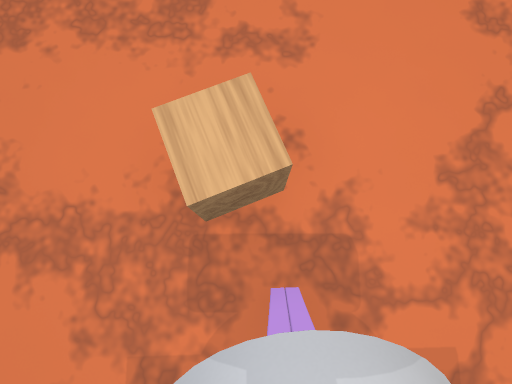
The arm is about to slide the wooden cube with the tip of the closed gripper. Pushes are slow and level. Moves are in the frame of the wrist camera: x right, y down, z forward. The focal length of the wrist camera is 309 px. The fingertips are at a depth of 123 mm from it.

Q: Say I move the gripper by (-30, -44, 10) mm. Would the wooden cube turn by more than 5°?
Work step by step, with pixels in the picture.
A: The push goes from (284, 300) to (212, 190).
In the picture, it goes mostly up.
The center of mass is at (226, 154). Projected to the push's height, it's at (229, 165).
The push's line passes left of the center of mass.
Pushing up, left of the center of mass, turns it clockwise.
Answer: Yes
